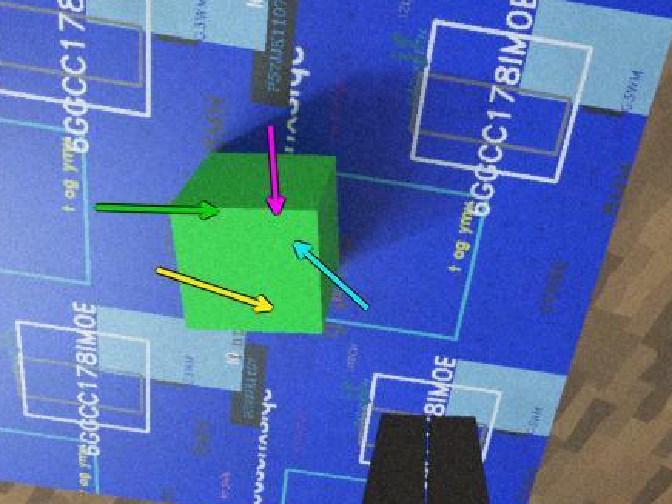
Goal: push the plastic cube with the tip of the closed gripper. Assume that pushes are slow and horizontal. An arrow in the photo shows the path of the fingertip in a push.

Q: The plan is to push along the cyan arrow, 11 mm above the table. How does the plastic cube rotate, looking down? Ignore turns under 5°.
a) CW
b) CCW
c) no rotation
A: c
